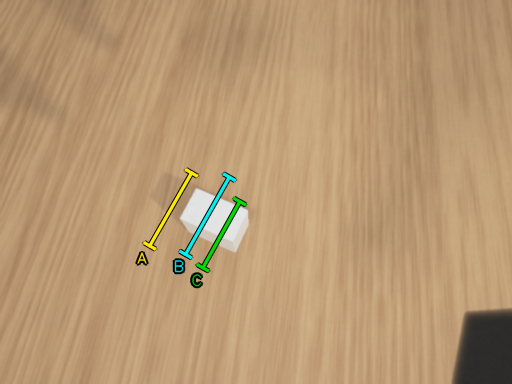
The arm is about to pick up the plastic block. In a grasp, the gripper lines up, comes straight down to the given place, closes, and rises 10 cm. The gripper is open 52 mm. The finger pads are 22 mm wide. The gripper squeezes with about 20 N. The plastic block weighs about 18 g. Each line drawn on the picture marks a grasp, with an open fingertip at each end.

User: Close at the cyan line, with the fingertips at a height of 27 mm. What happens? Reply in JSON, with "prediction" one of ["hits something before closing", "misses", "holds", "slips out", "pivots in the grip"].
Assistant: {"prediction": "holds"}
